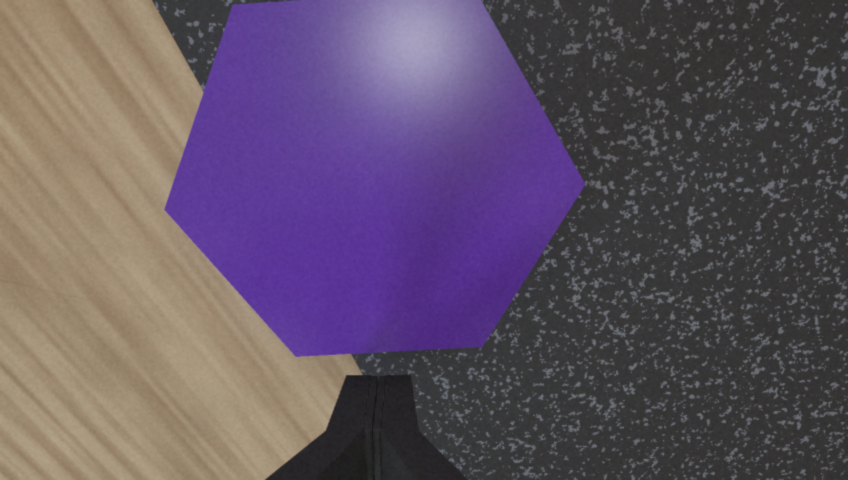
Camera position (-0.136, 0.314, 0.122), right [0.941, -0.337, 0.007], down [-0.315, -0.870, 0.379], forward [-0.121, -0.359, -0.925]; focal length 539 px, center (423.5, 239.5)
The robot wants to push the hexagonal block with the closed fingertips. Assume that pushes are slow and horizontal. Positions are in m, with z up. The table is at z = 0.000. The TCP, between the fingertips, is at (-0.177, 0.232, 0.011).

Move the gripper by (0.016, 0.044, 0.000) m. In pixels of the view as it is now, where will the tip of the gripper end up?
(375, 230)

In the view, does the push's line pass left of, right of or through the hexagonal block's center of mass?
Through it

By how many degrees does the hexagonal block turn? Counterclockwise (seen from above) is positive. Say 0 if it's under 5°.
0

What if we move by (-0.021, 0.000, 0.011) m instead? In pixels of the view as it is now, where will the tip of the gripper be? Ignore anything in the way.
(296, 456)

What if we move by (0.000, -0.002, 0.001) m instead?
(381, 410)

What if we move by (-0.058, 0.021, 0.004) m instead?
(126, 414)

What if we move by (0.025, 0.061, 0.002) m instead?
(384, 150)
